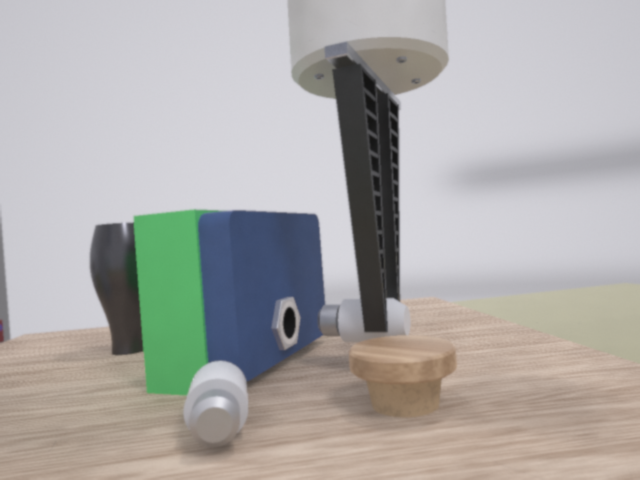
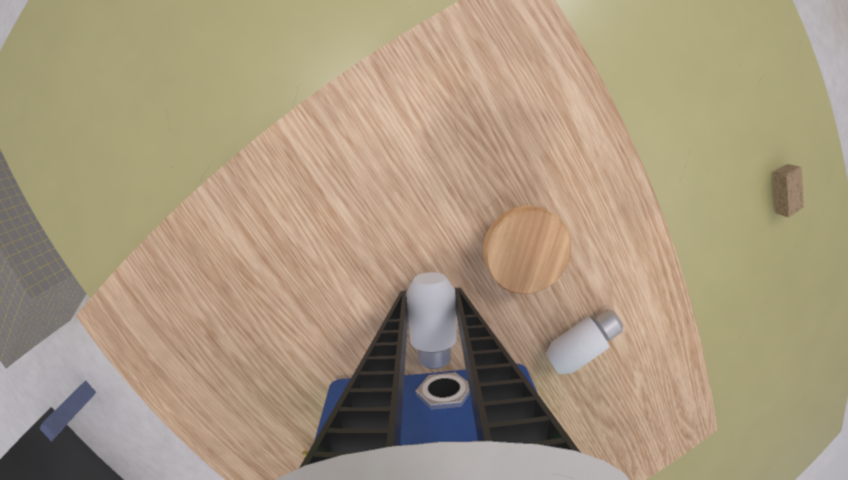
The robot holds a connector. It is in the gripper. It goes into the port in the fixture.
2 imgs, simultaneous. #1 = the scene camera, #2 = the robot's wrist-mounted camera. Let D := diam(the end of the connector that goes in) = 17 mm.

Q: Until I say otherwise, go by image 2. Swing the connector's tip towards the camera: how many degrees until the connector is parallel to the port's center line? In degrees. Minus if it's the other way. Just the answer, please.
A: -1
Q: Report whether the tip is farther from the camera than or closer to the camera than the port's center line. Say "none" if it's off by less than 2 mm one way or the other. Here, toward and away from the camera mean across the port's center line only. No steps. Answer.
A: none
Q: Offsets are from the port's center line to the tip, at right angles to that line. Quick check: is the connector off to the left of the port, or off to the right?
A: It's off to the left.
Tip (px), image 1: [321, 320]
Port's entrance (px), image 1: [289, 322]
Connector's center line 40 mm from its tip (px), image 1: [393, 320]
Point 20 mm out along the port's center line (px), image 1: [323, 322]
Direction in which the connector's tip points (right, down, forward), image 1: [-0.92, 0.06, 0.39]
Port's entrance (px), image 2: [443, 387]
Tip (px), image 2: [434, 362]
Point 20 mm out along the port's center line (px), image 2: [441, 357]
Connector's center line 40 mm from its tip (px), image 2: [430, 291]
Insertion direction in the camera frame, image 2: [0.09, 0.96, 0.26]
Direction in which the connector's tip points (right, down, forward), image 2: [0.06, 0.97, 0.25]
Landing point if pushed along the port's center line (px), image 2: [437, 388]
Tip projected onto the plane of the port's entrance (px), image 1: [292, 320]
